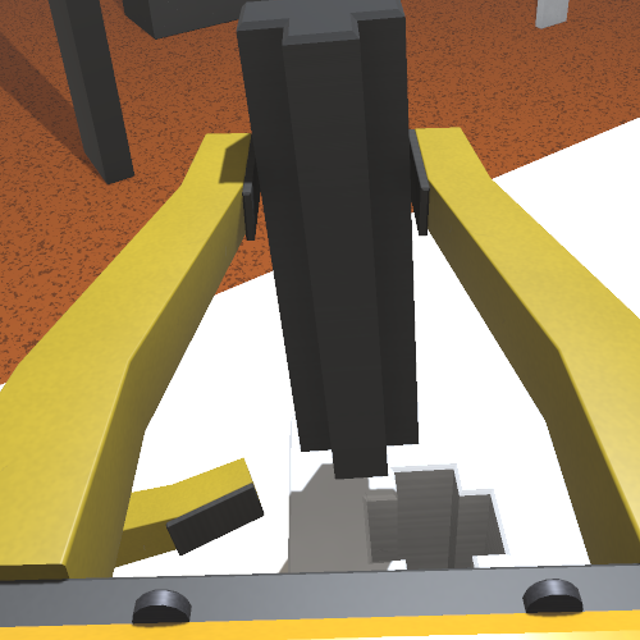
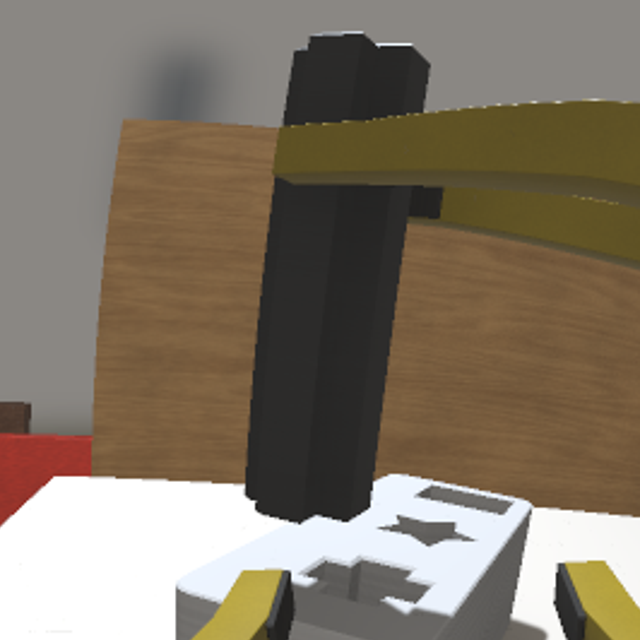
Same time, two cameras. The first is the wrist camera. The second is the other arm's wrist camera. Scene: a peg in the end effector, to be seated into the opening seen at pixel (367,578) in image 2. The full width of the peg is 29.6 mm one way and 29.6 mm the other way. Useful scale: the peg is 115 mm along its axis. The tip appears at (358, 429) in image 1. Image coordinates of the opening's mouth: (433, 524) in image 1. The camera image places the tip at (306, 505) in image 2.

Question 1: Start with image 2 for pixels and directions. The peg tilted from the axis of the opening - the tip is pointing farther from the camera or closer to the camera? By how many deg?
2 degrees farther
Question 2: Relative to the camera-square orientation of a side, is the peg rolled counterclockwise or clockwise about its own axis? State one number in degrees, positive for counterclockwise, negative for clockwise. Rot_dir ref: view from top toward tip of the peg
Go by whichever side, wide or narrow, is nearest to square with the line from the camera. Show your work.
Across its tip, its midline runs from (260, 495) to (355, 517)
Square to the camera, that would run from (253, 501) to (360, 510)
So it's rolled about 26° clockwise
Final answer: -26
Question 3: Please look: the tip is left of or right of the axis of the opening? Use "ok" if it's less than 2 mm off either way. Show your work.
Tip at (306, 505), opening at (367, 578)
Gap along the axis ≈ 22.5 mm
Pushed straight in, it lands at (299, 587)
Its miss has a component of 66.8 px left
Scale that way ≈ 3.66 px/mm
Offset = 66.8 / 3.66 = 18.3 mm
Final answer: Left
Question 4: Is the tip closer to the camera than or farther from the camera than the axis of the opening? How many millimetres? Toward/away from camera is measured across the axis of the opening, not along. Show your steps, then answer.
Image 2: tip at (306, 505), opening at (367, 578)
Image 1: tip at (358, 429), opening at (433, 524)
Let g be the gap along the axis, d the offset away from image 2's camera, and s the offset to the right in image 2
s ≈ -18.2 mm
In image 2 it looks 16.4 mm out along the axis: 0.94 g + 0.35 d + 0.02 s = 16.4
In image 1 it looks -20.1 mm across the axis (right is positive): 0.84 d + 0.55 s = -20.1
Solving: g = 22.3 mm, d = -12.0 mm
Final answer: 12.0 mm closer
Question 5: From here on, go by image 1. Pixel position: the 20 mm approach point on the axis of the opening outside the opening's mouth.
(435, 474)
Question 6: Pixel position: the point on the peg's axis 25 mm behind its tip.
(352, 360)
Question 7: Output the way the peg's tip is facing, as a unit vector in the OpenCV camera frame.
[0.08, 0.86, 0.50]
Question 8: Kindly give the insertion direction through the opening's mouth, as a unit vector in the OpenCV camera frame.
[0.05, 0.87, 0.49]
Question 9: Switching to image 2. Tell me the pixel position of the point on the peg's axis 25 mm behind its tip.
(315, 408)
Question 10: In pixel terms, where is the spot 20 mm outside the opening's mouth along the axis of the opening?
(375, 510)
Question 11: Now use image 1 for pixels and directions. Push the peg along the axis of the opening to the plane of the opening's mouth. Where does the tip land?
(360, 485)
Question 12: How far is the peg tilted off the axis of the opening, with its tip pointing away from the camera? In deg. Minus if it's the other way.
1
